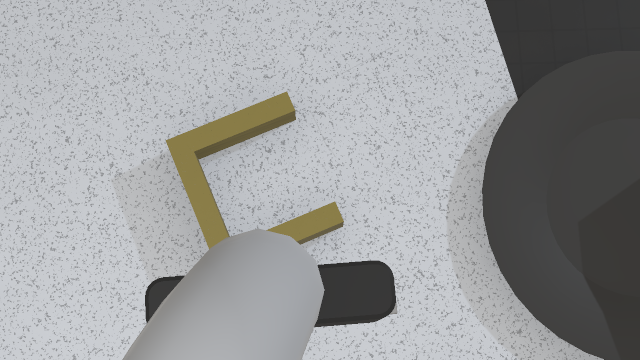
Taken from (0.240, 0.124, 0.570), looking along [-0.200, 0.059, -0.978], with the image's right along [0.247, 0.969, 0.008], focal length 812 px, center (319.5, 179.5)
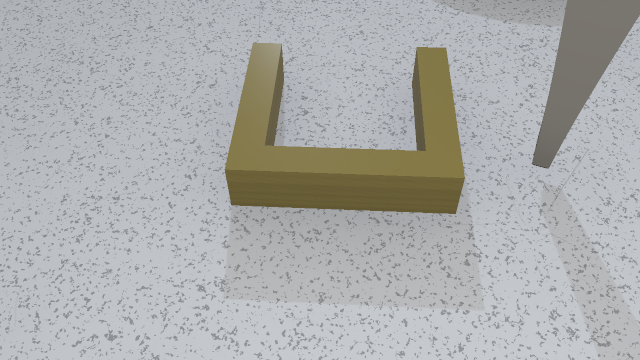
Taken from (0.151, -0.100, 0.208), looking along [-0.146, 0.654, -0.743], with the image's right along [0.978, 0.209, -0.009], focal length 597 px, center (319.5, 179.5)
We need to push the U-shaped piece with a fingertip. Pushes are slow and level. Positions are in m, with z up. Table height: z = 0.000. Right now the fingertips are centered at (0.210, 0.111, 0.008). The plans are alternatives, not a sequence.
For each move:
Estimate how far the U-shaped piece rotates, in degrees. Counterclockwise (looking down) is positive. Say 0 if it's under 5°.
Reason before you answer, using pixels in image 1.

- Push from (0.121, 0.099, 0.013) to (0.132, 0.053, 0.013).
Center of mass: (241, 189)
Path: (237, 192) to (175, 224)
Looking along the push, its line passes 0.001 m left of the center of mass.
That leaves almost no lever to turn it.
Answer: 0

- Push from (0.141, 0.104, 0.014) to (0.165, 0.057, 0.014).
Center of mass: (241, 189)
Path: (250, 219) to (192, 269)
Looking along the push, its line passes 0.021 m left of the center of mass.
Pushing on the left turns it clockwise.
Answer: -21

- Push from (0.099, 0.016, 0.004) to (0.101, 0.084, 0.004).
Center of mass: (241, 189)
Path: (116, 194) to (210, 174)
Looking along the push, its line passes 0.018 m left of the center of mass.
Pushing on the left turns it clockwise.
Answer: -14
